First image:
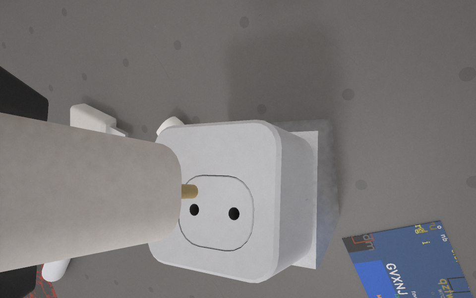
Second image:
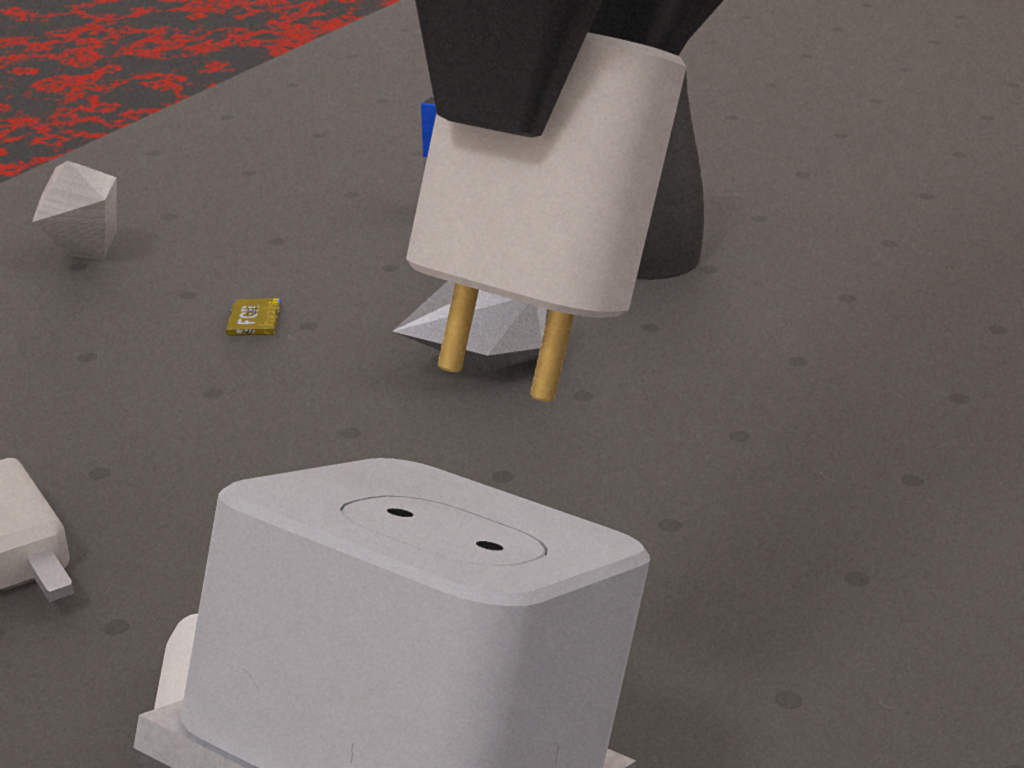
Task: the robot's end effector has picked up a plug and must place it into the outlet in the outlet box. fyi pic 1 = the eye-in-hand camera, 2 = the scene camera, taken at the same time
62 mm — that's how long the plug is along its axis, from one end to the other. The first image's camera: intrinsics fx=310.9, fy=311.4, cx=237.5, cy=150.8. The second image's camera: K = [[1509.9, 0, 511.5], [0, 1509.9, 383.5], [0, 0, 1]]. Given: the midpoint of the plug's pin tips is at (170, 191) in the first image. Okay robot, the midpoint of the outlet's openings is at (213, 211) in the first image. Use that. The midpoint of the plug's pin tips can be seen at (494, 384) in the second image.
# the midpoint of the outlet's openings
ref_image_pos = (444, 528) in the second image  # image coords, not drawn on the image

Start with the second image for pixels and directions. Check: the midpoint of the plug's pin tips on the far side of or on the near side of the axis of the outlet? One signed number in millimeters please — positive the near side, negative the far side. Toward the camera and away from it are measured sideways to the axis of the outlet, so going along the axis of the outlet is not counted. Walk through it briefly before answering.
The second image: leading end at (494, 384), outlet at (444, 528)
The first image: leading end at (170, 191), outlet at (213, 211)
Let g be the gap along the axis, d the offset away from the second image's camera, and s the offset to the right in the second image
s ≈ 3.7 mm
In the second image it looks 26.6 mm out along the axis: 0.96 g + 0.27 d = 26.6
In the first image it looks -8.0 mm across the axis (down is positive): -0.94 d - 0.34 s = -8.0
Solving: g = 25.7 mm, d = 7.2 mm
Final answer: -7.2
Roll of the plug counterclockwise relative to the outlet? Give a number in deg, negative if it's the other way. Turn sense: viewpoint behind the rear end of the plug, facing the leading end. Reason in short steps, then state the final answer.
Across its leading end, its midline runs from (439, 366) to (552, 402)
Matched to the outlet, that would run from (440, 366) to (550, 402)
So it's rolled about 3° counterclockwise
Final answer: 3
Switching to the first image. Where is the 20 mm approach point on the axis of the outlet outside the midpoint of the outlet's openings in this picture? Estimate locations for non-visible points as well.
(180, 215)
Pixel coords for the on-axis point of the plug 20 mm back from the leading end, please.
(121, 191)
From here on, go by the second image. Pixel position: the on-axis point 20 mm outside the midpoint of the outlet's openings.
(466, 418)
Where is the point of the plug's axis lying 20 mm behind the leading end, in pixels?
(519, 273)
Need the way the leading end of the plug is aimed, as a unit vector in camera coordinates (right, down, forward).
[-0.22, 0.96, 0.18]
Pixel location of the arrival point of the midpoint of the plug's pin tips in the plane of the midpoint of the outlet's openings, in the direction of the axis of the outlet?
(466, 522)
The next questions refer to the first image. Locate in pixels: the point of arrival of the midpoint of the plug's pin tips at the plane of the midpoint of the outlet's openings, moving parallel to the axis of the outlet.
(213, 191)
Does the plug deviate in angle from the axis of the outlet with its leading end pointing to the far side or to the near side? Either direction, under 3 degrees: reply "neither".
neither
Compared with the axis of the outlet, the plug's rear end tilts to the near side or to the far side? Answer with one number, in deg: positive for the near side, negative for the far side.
1
